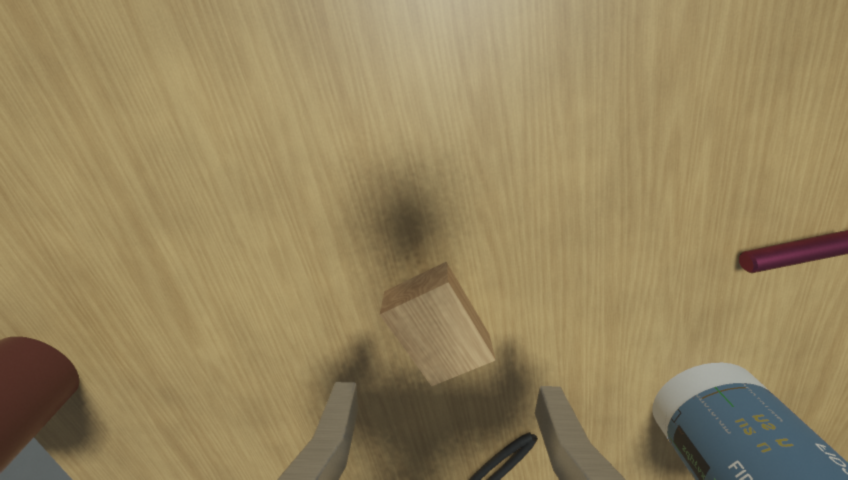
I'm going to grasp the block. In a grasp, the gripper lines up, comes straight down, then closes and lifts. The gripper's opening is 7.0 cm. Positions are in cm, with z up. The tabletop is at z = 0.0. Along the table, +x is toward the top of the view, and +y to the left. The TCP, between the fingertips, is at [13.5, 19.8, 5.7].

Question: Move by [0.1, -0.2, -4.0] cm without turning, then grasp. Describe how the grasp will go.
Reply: It's held firmly, and lifts cleanly.

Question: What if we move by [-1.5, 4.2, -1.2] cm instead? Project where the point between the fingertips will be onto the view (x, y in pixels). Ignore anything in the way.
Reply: [349, 400]

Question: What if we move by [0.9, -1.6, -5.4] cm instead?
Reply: [472, 300]
